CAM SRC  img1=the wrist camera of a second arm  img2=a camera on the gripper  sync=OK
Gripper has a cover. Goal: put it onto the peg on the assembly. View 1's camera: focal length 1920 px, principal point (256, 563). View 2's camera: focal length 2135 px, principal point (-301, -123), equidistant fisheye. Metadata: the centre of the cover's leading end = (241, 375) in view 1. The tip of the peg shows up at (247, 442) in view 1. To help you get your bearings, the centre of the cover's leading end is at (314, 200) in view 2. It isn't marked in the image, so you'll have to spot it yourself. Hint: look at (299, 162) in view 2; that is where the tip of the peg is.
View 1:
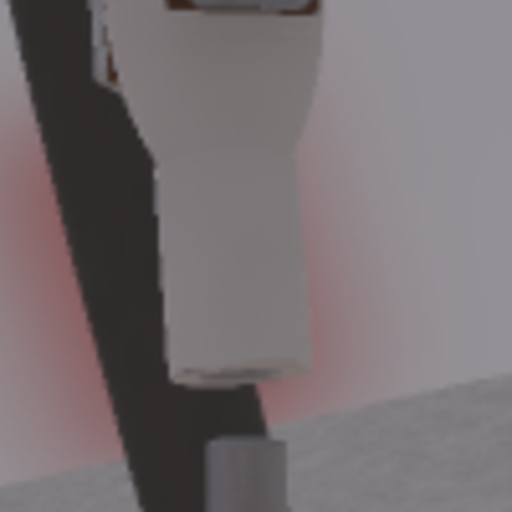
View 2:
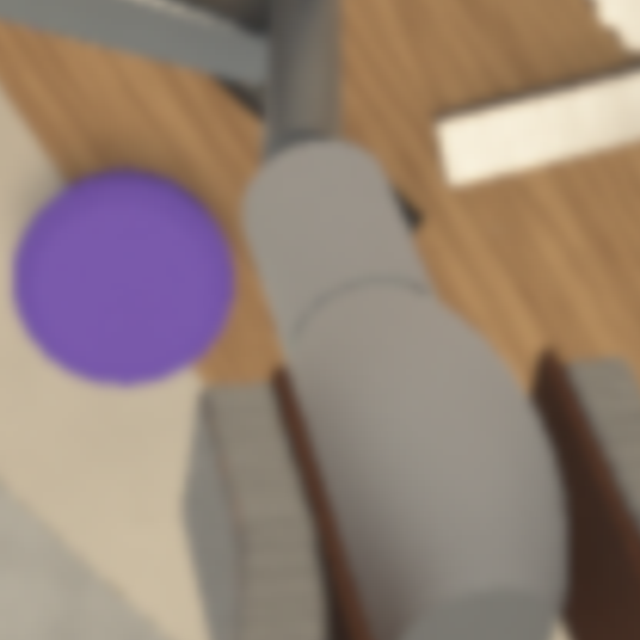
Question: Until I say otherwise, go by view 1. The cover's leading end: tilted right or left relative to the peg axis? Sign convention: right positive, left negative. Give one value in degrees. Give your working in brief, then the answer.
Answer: Leading end at (241, 375)
30 mm back along its center line: (218, 64)
If it were straight, that would be at (243, 49)
The difference has a component of 25.7 px left
At about 10.66 px/mm, that's 25.7 / 10.66 = 2.4 mm
Its tail end leans asin(2.4 / 30) = 5° that way, so its leading end points right
Answer: 5
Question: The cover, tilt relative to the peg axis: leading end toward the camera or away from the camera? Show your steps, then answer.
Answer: If it were straight, the cover would be seen about 84° from end-on
It's seen about 98° from end-on
Its tail end leans 98 - 84 = 14° away from the camera, so its leading end points toward the camera
Answer: Toward
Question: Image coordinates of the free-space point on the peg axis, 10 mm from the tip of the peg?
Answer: (248, 337)
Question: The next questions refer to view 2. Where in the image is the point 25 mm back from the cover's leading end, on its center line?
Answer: (380, 379)
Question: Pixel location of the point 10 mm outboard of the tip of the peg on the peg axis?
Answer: (296, 225)
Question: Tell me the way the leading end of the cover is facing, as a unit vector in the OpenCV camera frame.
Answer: [0.01, -0.46, 0.89]
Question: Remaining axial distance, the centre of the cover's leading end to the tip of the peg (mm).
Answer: 6.2 mm
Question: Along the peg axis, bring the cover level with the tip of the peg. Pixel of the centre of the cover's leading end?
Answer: (315, 161)
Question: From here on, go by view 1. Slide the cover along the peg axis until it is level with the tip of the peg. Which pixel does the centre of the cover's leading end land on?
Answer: (240, 440)
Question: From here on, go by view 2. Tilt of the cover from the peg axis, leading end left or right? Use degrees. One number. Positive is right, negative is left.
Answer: -14
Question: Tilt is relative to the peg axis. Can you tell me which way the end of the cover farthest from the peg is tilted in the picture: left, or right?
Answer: Right
